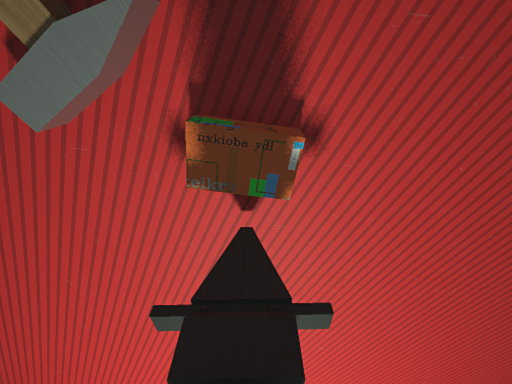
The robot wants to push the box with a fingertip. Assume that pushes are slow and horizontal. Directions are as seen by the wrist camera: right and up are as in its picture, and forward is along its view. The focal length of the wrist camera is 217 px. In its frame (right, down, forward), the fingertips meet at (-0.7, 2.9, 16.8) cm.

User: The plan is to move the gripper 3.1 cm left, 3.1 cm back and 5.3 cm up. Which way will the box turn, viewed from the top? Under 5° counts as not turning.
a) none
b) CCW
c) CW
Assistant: c
